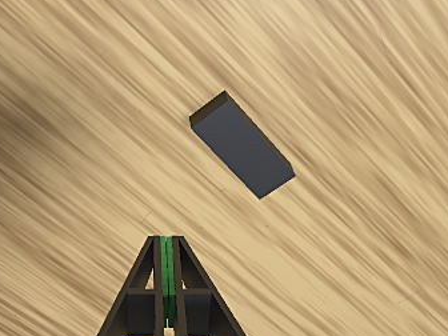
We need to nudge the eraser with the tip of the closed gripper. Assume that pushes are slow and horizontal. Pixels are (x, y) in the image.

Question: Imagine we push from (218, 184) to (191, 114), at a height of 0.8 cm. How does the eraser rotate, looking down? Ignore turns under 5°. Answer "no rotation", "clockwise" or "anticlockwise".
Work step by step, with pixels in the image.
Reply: In the image, it goes mostly up.
The center of mass is at (242, 146).
The push's line passes left of the center of mass.
Pushing up, left of the center of mass, turns it clockwise.
Answer: clockwise
